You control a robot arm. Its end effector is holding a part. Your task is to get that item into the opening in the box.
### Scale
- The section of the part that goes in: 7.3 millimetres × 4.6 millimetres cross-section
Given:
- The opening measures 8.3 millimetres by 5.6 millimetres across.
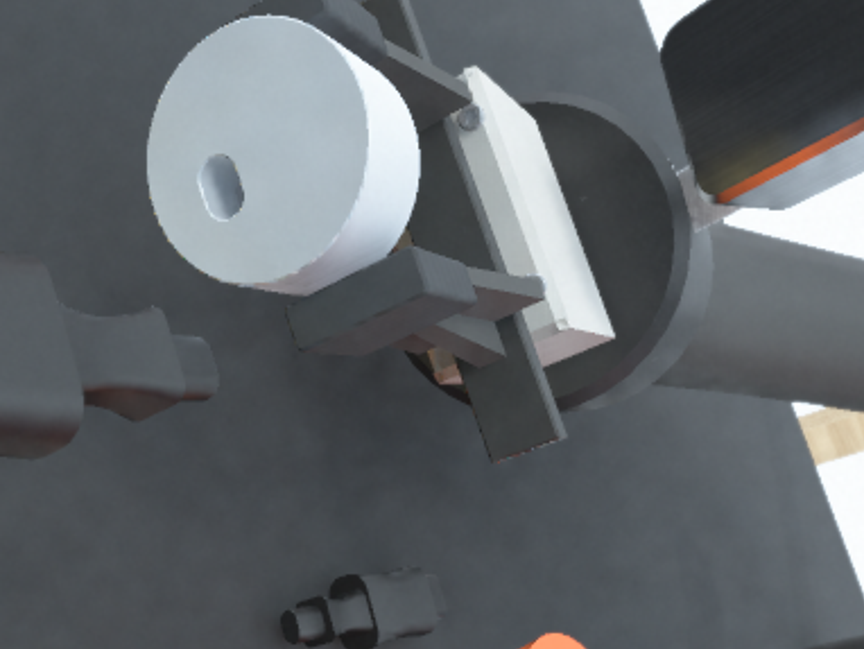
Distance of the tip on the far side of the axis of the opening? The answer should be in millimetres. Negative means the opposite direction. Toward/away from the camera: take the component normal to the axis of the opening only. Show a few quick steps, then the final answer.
Tip at (199, 369), opening at (220, 187)
Gap along the axis ≈ 19.7 mm
Pushed straight in, it lands at (287, 371)
Its miss has a component of 95.5 px to the near side
Scale that way ≈ 6.64 px/mm
Offset = 95.5 / 6.64 = 14.4 mm
Answer: -14.4

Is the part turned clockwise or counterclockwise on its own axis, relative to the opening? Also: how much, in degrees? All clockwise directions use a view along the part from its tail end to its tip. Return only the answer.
1° clockwise

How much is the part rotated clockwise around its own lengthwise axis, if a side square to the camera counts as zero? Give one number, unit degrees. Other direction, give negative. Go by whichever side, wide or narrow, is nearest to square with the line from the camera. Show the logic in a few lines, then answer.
Across its tip, its midline runs from (190, 338) to (208, 399)
Square to the camera, that would run from (201, 336) to (197, 401)
So it's rolled about 24° counterclockwise
Answer: -24

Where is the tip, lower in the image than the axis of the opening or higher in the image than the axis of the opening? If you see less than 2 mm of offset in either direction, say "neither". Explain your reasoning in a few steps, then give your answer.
Tip at (199, 369), opening at (220, 187)
Gap along the axis ≈ 19.7 mm
Pushed straight in, it lands at (287, 371)
Its miss has a component of 168.8 px toward the bottom of the picture
Scale that way ≈ 7.89 px/mm
Offset = 168.8 / 7.89 = 21.4 mm
Answer: lower
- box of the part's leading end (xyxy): [179, 336, 219, 401]
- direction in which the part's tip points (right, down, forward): [0.50, -0.06, 0.87]
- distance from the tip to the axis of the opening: 25.8 mm
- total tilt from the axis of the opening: 4°
